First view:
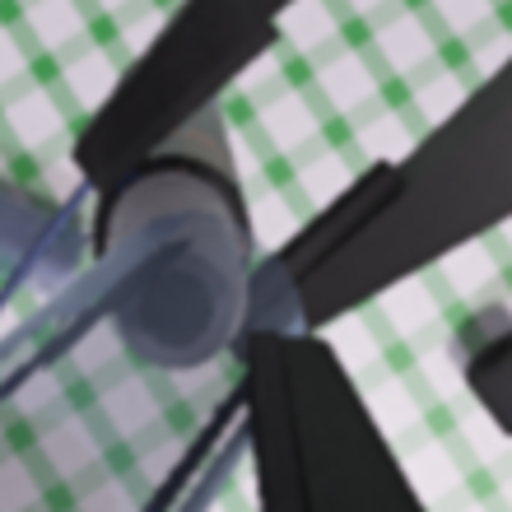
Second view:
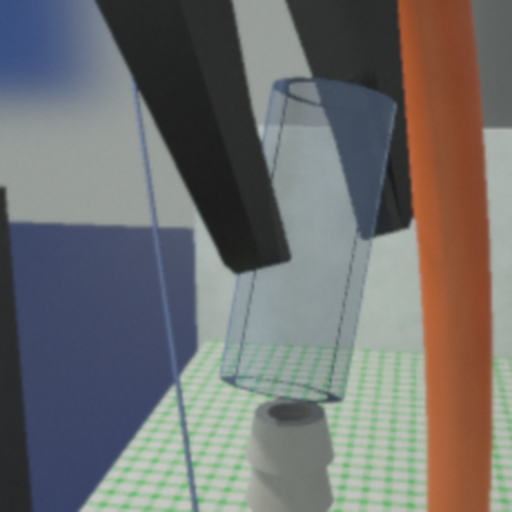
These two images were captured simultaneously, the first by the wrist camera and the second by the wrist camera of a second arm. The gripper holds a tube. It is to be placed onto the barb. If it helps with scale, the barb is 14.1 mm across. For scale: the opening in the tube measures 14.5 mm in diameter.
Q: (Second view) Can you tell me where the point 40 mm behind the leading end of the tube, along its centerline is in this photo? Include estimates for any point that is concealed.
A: [327, 131]

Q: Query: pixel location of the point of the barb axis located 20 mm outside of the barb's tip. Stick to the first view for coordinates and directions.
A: [178, 373]

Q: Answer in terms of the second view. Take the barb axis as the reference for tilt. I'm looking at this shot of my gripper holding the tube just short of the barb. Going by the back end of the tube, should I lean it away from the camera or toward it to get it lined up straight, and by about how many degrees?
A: Toward the camera, 14°

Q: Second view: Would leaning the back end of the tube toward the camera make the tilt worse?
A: No

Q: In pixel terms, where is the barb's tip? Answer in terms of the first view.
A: [175, 309]

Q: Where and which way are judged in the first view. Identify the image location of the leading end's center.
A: [200, 320]

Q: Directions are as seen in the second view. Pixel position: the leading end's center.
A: [281, 388]

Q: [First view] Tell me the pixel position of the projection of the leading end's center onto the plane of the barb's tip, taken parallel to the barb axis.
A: [198, 307]

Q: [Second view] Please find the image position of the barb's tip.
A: [290, 411]

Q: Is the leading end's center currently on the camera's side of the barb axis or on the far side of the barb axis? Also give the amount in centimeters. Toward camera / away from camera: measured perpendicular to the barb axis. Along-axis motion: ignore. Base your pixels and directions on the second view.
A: camera's side, 0.17 cm

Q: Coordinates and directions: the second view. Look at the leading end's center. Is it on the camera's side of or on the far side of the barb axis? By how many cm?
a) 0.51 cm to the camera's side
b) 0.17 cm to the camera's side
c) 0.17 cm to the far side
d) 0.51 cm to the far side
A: b

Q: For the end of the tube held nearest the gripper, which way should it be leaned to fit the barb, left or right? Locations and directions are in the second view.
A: left

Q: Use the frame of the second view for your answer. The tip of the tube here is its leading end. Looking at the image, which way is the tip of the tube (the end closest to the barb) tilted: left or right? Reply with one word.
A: left

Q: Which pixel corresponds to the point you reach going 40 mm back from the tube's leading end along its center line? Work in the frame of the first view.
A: [44, 490]

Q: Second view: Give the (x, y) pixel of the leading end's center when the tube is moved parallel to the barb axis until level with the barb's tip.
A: [281, 416]
